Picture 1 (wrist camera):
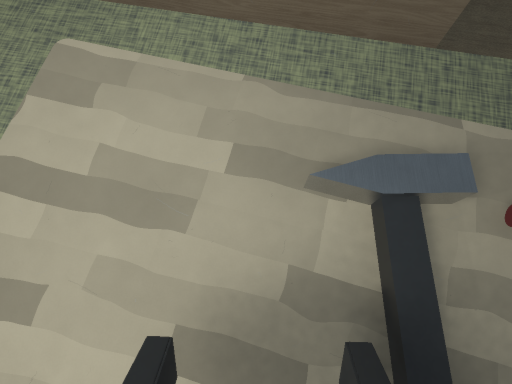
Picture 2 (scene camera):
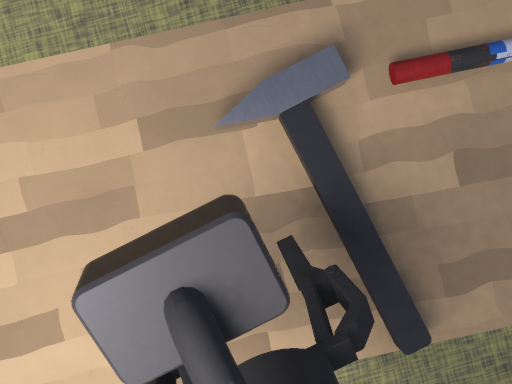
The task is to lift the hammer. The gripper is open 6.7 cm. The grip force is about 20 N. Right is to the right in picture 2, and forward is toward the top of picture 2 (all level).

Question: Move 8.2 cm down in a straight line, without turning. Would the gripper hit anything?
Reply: Yes.
